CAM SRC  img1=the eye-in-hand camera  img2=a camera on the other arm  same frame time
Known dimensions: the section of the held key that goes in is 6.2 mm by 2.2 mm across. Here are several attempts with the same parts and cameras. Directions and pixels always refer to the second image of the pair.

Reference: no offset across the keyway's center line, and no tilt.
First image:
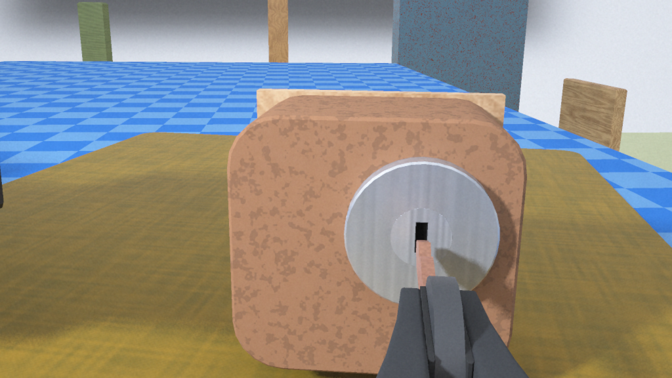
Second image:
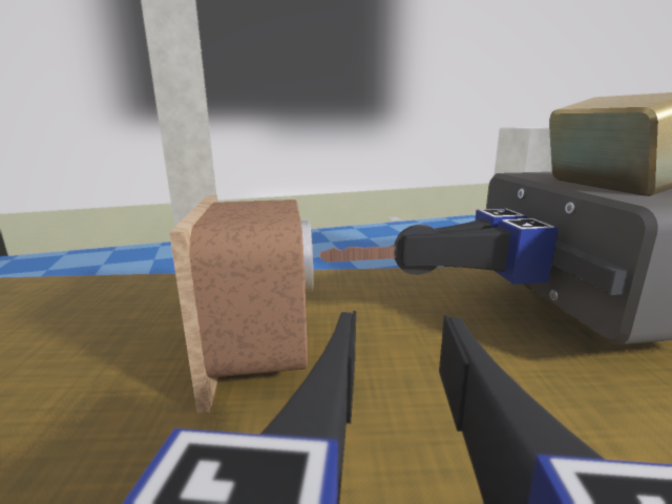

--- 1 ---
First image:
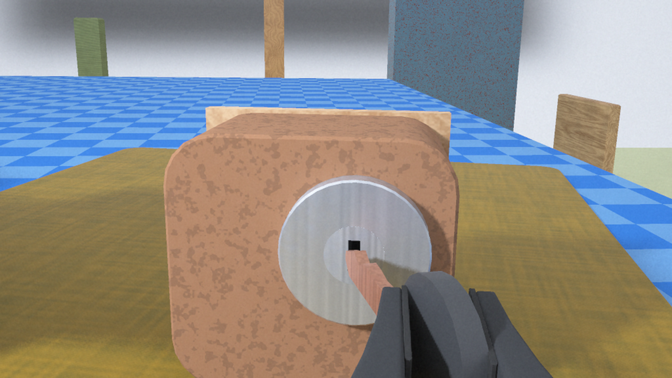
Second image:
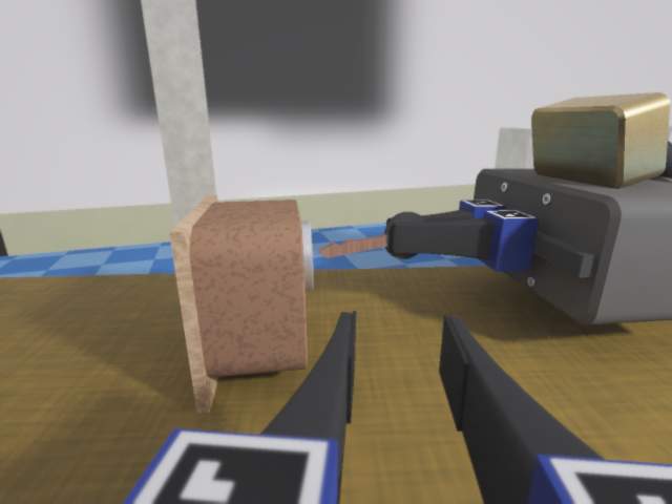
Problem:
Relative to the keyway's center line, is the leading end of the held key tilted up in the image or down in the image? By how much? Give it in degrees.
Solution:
down, 7.3°
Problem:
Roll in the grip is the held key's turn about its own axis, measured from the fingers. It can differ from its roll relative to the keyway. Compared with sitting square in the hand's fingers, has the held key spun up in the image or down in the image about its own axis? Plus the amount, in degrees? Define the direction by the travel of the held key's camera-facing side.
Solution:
down, 0.3°
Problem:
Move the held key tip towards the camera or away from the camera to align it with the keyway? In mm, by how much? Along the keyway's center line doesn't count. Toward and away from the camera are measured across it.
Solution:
away, 0.8 mm
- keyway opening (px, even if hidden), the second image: (310, 255)
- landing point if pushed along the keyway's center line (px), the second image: (310, 252)
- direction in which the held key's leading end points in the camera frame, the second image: [-0.91, 0.17, -0.39]

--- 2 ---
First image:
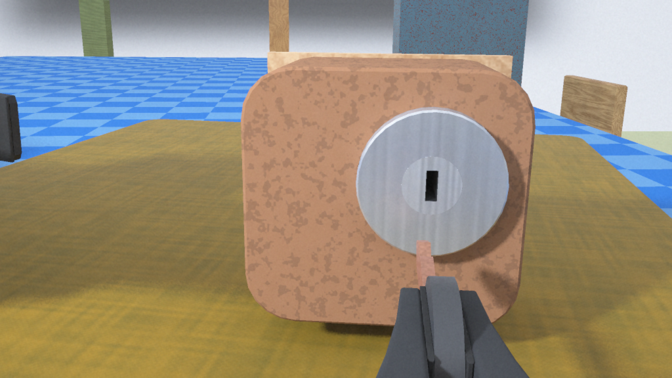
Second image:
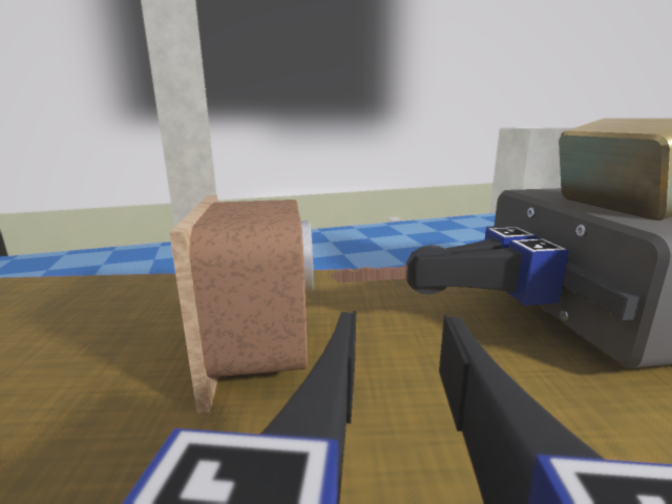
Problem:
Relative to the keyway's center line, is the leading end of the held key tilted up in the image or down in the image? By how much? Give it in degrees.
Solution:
0.0°
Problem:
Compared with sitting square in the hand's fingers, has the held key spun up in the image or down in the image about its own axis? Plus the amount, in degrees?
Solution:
down, 0.4°
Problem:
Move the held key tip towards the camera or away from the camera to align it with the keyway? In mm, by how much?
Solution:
towards, 1.5 mm
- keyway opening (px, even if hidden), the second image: (310, 255)
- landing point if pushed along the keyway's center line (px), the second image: (311, 277)
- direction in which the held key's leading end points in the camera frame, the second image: [-0.99, 0.05, -0.12]
